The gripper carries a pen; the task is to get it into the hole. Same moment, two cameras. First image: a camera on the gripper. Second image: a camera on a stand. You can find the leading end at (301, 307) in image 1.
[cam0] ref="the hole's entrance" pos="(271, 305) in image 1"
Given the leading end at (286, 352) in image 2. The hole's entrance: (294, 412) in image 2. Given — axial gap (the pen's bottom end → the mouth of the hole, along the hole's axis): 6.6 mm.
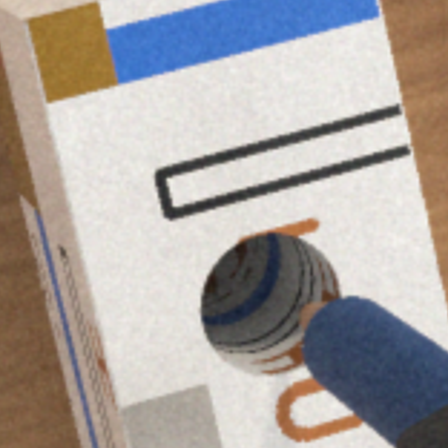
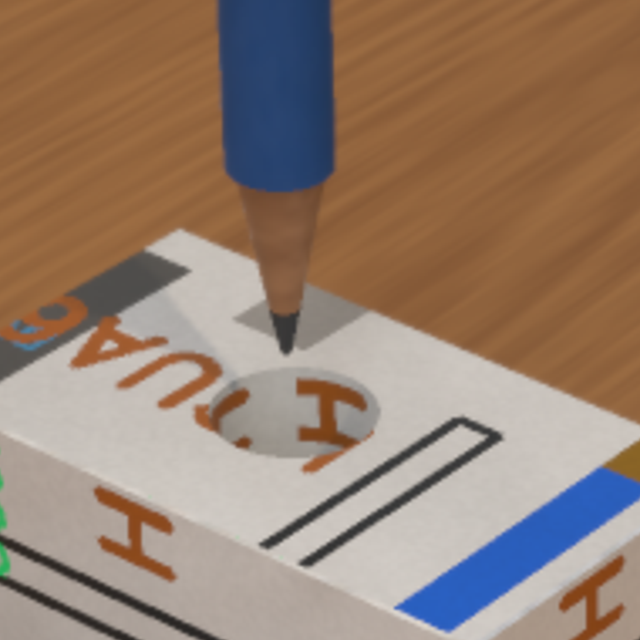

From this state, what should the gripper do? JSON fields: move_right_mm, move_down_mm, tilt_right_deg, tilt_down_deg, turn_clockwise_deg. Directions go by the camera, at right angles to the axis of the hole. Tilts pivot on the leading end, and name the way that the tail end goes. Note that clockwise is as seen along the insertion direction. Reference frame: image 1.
{"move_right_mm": -1.3, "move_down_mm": 1.0, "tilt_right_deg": 0, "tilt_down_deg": 0, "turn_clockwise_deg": 0}
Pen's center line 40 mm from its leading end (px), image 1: (430, 405)
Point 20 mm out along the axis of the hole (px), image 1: (326, 348)
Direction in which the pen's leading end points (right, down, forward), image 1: [-0.25, -0.11, 0.96]
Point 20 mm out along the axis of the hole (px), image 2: (286, 194)
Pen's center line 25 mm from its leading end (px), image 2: (276, 71)
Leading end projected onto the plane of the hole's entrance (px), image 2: (288, 421)
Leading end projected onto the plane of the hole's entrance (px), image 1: (284, 294)

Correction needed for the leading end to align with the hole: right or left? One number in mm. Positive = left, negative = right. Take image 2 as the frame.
-0.5

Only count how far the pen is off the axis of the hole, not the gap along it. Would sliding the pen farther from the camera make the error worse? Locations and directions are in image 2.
No
